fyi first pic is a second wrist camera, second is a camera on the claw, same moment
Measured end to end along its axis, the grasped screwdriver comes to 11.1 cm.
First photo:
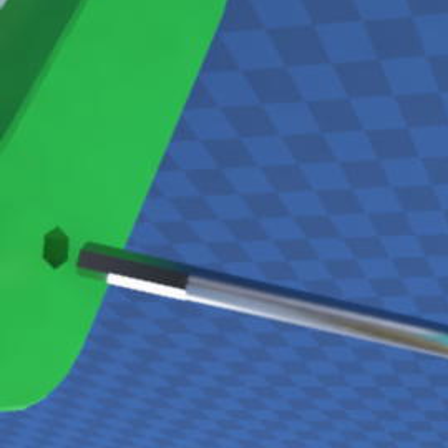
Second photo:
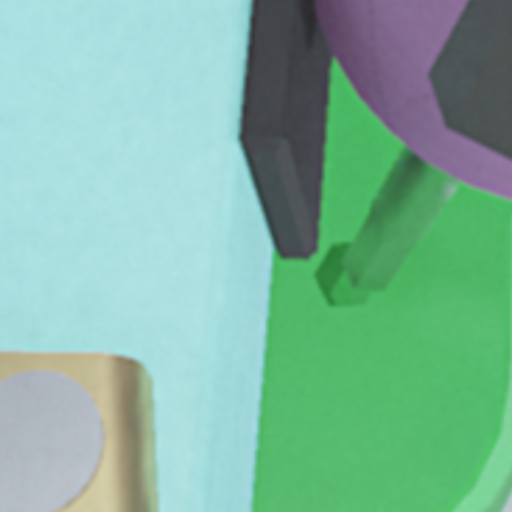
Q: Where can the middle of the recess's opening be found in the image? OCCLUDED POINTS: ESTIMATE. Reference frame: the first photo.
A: (56, 247)
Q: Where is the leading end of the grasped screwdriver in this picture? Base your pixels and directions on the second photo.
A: (370, 264)
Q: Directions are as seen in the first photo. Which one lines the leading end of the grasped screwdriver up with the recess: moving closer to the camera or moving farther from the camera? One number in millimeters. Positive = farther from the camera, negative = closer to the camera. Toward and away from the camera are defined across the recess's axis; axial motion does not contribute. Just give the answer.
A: -1.4
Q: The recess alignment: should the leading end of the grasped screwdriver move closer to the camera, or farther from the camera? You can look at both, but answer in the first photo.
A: Closer
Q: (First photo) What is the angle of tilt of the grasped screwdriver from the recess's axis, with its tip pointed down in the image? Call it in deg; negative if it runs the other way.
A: -12
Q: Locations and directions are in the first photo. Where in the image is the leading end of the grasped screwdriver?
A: (81, 257)
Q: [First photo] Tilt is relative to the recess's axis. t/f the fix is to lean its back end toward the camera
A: true
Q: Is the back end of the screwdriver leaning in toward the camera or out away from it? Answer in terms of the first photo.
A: away
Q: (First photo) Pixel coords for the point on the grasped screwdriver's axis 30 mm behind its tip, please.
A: (389, 328)
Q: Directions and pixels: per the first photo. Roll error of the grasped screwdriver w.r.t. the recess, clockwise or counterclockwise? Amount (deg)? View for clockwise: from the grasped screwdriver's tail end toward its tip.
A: 0°
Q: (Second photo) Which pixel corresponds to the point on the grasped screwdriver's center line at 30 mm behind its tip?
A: (476, 91)
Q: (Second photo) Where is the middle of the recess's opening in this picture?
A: (348, 273)
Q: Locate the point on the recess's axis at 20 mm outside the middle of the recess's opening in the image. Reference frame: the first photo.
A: (261, 254)
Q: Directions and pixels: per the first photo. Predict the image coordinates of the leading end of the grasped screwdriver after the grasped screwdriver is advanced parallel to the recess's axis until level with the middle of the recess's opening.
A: (65, 257)
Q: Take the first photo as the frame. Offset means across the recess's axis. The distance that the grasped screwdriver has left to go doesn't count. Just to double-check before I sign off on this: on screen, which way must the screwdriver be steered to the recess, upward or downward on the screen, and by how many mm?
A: Upward, 0.9 mm
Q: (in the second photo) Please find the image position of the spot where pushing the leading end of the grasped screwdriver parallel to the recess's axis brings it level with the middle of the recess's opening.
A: (376, 272)
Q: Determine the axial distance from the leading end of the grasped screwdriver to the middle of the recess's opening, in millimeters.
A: 1.6 mm
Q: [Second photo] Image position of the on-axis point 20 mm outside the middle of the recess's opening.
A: (252, 167)
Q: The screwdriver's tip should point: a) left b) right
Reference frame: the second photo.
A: b
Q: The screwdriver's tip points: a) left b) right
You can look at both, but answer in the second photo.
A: a
